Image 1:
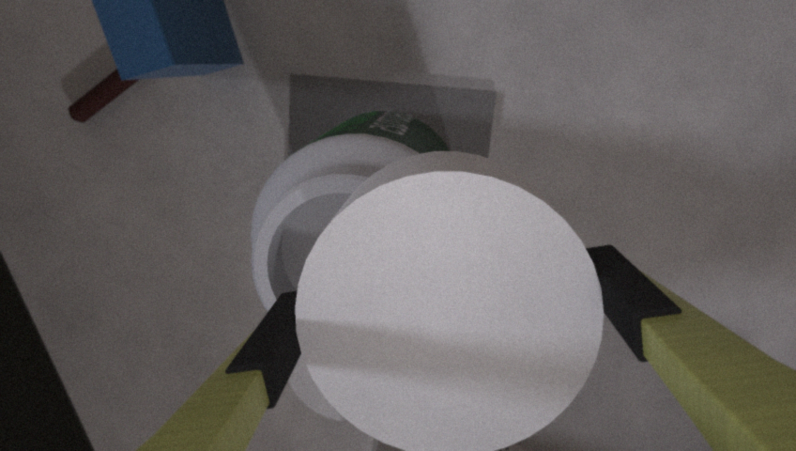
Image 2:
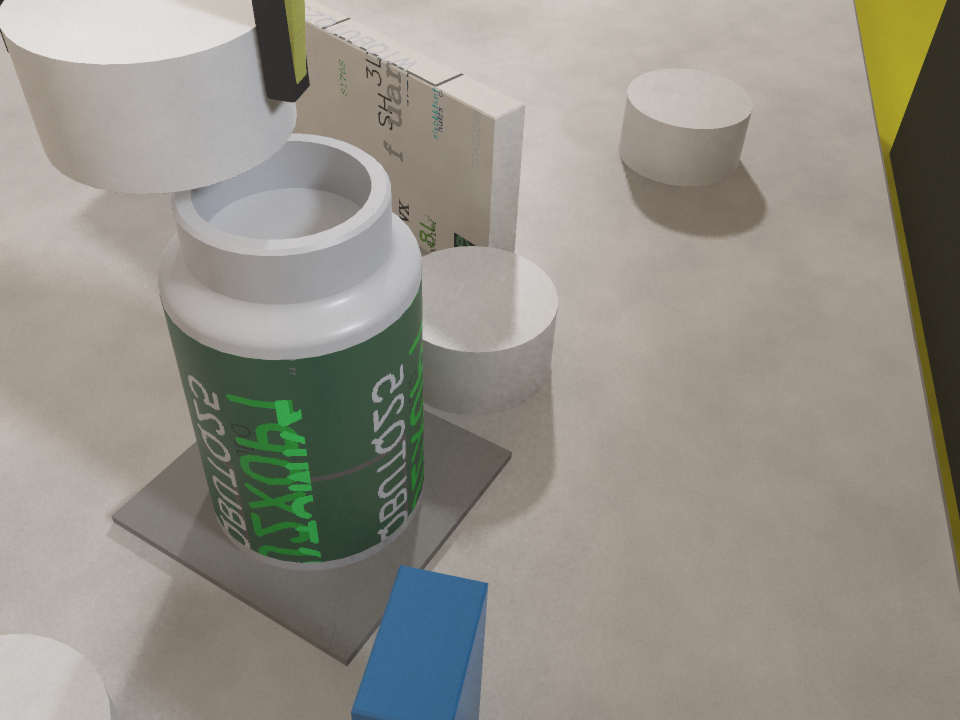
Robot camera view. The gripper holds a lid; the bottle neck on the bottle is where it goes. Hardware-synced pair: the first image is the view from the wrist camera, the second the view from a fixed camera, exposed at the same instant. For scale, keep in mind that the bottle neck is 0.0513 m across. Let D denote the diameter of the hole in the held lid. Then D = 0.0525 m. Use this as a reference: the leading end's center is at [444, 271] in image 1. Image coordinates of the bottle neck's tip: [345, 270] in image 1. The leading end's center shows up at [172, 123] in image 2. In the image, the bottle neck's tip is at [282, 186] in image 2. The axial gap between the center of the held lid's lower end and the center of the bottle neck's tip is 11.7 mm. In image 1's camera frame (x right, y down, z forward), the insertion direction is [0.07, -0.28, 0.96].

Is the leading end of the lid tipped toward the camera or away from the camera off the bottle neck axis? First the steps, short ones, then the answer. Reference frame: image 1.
If it were straight, the lid would be seen about 21° from end-on
It's seen about 19° from end-on
Its tail end leans 21 - 19 = 2° toward the camera, so its leading end points away from the camera
Answer: away
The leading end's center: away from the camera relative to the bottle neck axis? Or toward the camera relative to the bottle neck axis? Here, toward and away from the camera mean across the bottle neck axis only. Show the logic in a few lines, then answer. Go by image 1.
Image 1: leading end at [444, 271], bottle neck at [345, 270]
Image 2: leading end at [172, 123], bottle neck at [282, 186]
Let g be the gap along the axis, d the offset away from image 1's camera, and s the offset to the right in image 1
s ≈ 24.1 mm
In image 1 it looks -9.4 mm out along the axis: 0.39 g + 0.9 d - 0.19 s = -9.4
In image 2 it looks 16.6 mm out along the axis: 0.84 g + 0.34 d + 0.42 s = 16.6
Solving: g = 12.0 mm, d = -10.5 mm
Answer: toward
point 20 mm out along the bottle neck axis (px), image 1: [331, 301]
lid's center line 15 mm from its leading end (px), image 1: [445, 294]
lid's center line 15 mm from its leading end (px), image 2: [158, 63]
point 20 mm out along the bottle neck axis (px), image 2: [272, 110]
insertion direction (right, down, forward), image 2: [-0.03, 0.73, 0.69]
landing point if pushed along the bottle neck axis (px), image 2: [181, 167]
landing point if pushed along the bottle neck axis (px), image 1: [444, 255]
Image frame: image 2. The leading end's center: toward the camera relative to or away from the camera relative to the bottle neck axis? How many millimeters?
away, 13.8 mm
